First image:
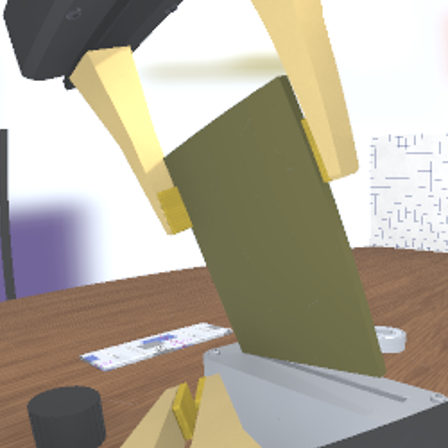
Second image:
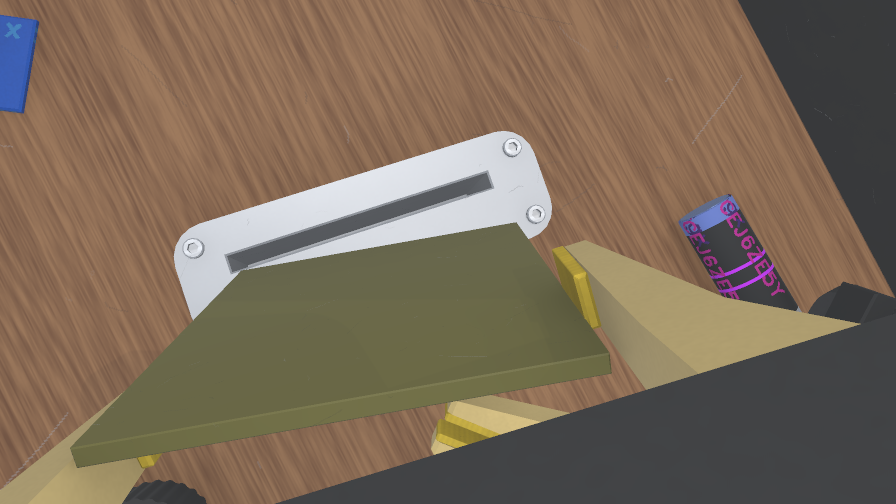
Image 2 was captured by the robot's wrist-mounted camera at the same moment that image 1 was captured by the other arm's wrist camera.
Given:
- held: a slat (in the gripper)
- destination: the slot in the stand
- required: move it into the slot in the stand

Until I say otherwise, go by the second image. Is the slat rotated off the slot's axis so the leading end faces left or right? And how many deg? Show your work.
Leading end at (380, 251)
50 mm back along its center line: (362, 324)
If it were straight, that would be at (391, 224)
The difference has a component of 27.4 px left
At about 5.95 px/mm, that's 27.4 / 5.95 = 4.6 mm
Its tail end leans asin(4.6 / 50) = 5° that way, so its leading end points right
Answer: 5° right
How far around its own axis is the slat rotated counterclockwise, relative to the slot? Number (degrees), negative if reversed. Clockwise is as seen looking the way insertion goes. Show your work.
Across its leading end, its midline runs from (243, 275) to (516, 227)
Matched to the slot, that would run from (249, 293) to (512, 209)
So it's rolled about 8° clockwise
Answer: -8
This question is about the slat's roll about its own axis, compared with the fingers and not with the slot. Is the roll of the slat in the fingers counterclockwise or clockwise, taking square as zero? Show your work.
Across its leading end, its midline runs from (243, 275) to (516, 227)
Square in the fingers, that would run from (249, 293) to (512, 209)
So it's rolled about 8° clockwise
Answer: clockwise
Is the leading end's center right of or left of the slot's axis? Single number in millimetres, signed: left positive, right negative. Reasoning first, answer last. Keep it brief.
Leading end at (380, 251), slot at (364, 220)
Gap along the axis ≈ 6.5 mm
Pushed straight in, it lands at (379, 254)
Its miss has a component of 15.4 px right
Scale that way ≈ 3.96 px/mm
Offset = 15.4 / 3.96 = 3.9 mm
Answer: -3.9
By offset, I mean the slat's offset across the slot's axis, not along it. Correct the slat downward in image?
No
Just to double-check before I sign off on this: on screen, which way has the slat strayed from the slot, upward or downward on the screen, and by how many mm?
Downward, 8.6 mm
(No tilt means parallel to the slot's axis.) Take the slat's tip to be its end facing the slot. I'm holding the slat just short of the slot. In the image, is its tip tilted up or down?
Up
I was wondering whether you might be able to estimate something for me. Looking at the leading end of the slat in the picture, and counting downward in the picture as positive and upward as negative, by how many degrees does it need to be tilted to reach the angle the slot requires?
+20°
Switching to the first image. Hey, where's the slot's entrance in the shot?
(316, 372)
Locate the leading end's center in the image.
(302, 361)
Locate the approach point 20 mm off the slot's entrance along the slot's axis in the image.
(319, 316)
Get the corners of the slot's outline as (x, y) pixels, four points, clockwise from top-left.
(245, 352), (252, 349), (408, 397), (402, 401)
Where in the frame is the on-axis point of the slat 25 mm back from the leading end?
(276, 291)
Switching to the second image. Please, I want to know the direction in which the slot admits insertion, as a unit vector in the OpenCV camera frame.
[-0.15, 0.10, 0.98]
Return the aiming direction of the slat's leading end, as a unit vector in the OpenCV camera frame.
[-0.05, -0.24, 0.97]
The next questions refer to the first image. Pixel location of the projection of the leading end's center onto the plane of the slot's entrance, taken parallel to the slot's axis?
(301, 380)
